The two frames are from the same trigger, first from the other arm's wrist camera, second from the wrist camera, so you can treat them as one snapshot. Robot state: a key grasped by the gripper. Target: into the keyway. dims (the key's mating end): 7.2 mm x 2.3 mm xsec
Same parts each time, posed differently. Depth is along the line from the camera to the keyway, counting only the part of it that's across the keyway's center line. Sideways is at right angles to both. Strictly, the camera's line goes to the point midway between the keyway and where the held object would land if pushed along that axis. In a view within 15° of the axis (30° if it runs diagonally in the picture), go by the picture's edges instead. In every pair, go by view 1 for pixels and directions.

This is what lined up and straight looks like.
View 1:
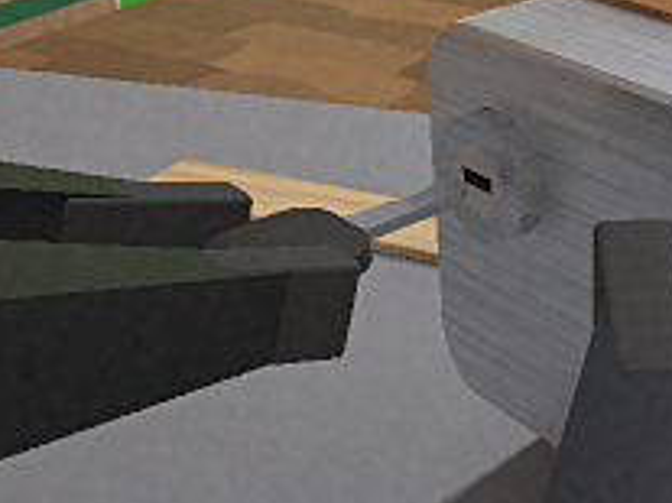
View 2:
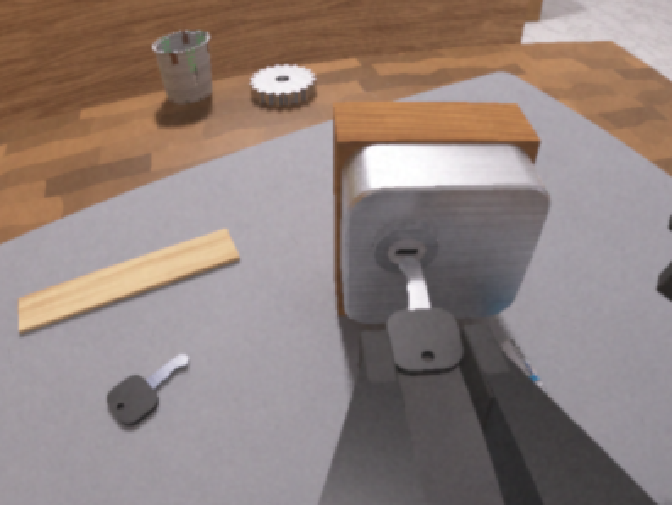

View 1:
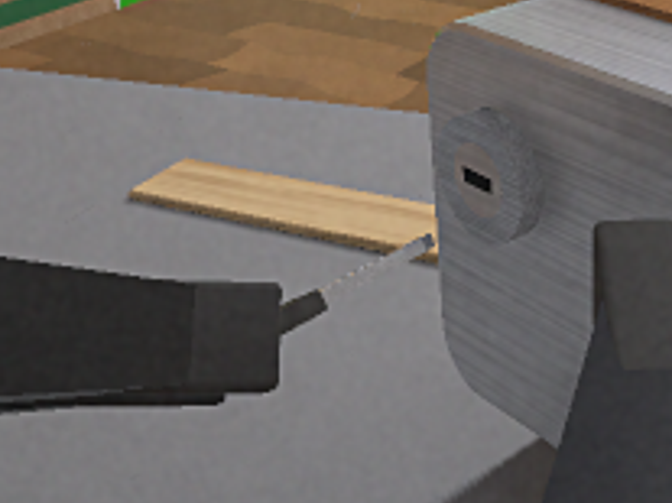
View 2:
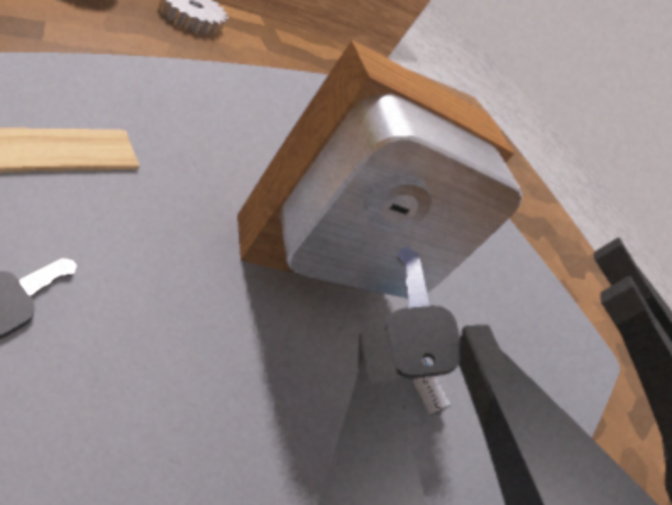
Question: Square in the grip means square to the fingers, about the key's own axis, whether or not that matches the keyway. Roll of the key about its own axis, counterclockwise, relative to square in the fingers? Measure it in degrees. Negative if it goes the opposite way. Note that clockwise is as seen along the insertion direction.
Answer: -1

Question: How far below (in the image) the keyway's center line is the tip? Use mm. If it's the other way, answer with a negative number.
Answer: 6.2

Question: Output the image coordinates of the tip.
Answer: (430, 240)

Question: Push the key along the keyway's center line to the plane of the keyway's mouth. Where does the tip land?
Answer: (489, 215)

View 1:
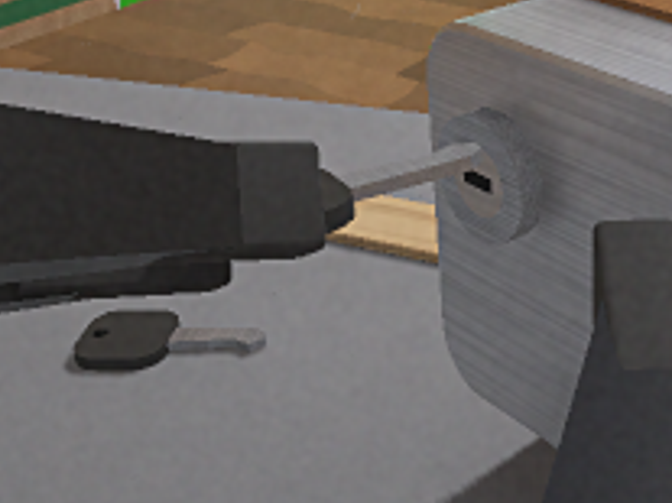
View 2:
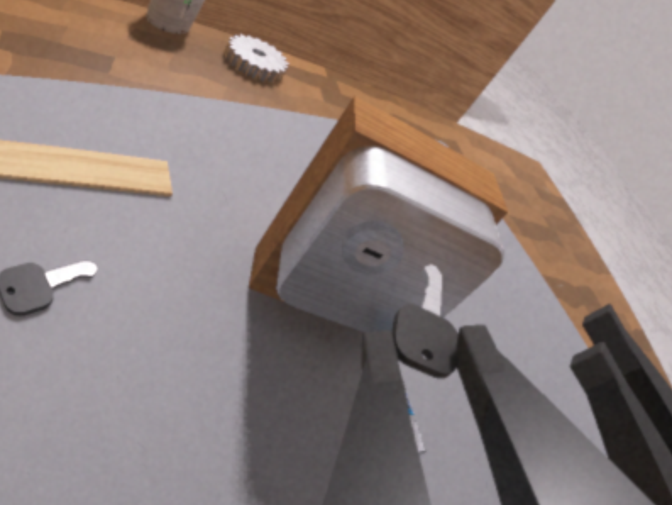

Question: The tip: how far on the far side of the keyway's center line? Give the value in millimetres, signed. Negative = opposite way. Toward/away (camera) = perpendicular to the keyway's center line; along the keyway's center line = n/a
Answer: -20.0

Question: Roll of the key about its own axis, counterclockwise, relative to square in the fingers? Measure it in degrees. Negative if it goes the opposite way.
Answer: -25

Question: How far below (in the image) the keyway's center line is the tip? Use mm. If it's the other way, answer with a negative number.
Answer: -4.2

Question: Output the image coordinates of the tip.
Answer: (478, 152)

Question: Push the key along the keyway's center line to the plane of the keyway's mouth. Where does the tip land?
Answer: (534, 131)

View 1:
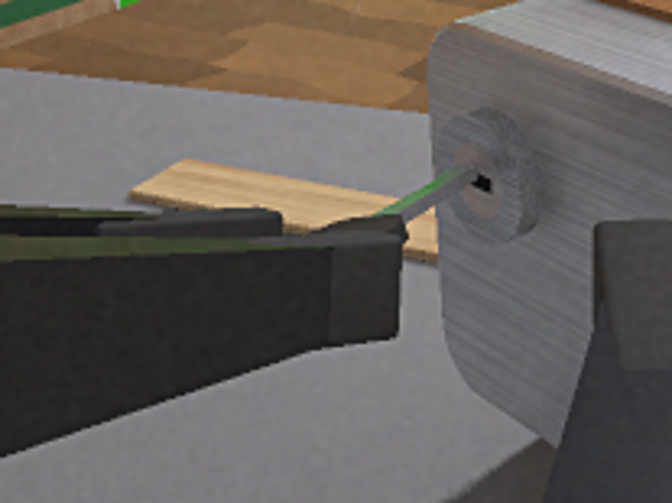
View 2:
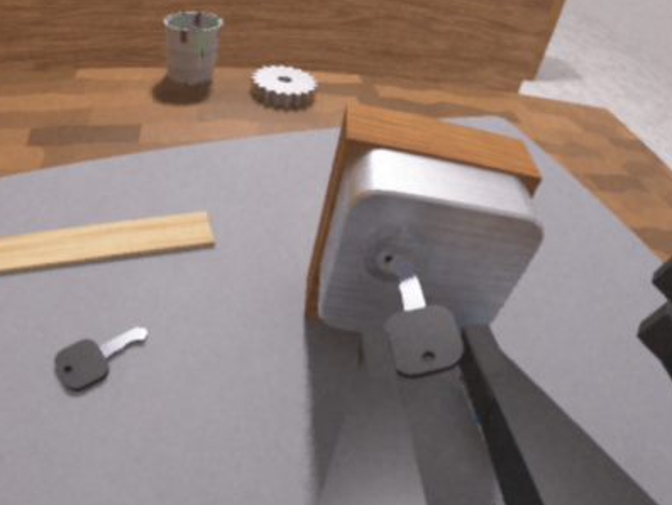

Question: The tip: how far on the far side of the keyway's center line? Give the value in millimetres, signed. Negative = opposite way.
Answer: -1.1

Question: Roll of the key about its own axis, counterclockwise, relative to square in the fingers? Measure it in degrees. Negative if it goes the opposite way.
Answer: 8

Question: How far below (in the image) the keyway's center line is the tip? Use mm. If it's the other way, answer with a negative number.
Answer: -2.3

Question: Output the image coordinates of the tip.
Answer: (472, 168)

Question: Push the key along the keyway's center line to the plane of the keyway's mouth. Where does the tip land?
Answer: (476, 166)

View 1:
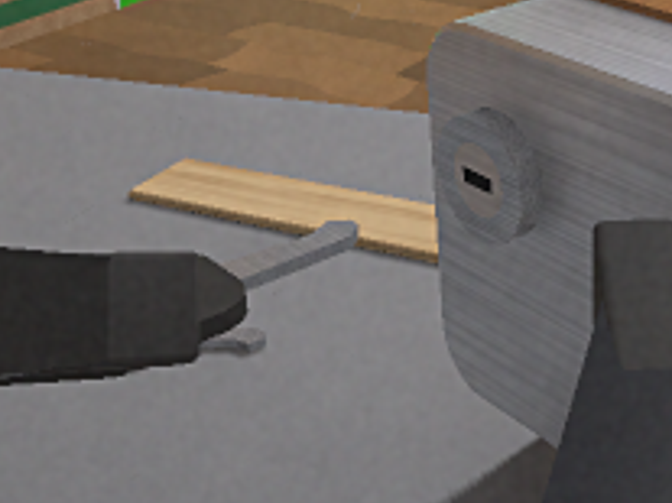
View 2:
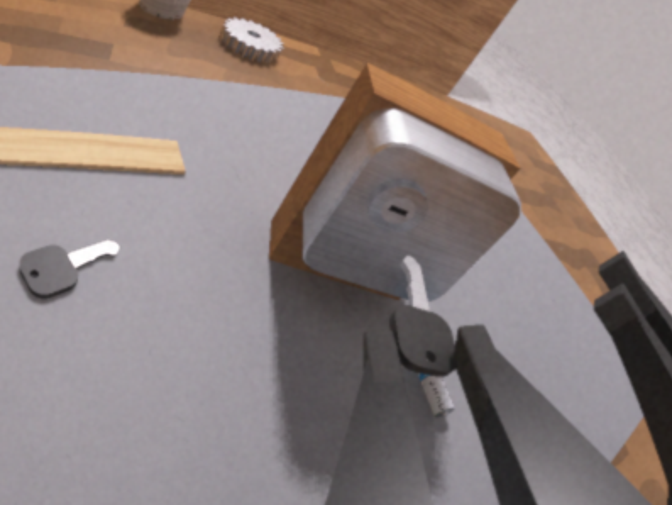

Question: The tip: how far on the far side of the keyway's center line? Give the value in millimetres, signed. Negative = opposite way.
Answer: 0.0

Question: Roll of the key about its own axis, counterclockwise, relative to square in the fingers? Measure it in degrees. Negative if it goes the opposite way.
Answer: -28

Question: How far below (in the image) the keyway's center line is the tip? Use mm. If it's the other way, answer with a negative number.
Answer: 0.0

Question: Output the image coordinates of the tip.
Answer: (354, 228)

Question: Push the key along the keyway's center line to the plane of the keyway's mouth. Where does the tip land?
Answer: (477, 180)

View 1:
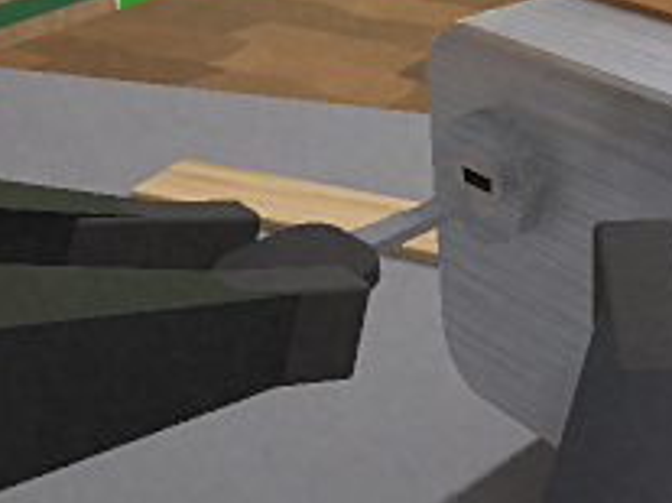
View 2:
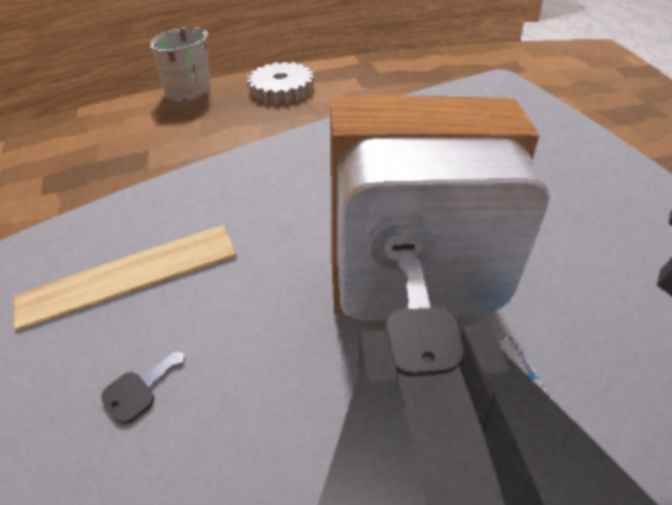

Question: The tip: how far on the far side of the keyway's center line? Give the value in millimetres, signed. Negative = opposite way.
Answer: -0.3

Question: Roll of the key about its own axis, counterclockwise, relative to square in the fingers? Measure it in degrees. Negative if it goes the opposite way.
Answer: 0

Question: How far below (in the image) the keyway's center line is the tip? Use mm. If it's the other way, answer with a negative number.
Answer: 1.5

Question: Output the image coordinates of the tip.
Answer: (467, 193)

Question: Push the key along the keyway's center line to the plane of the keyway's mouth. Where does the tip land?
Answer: (481, 188)
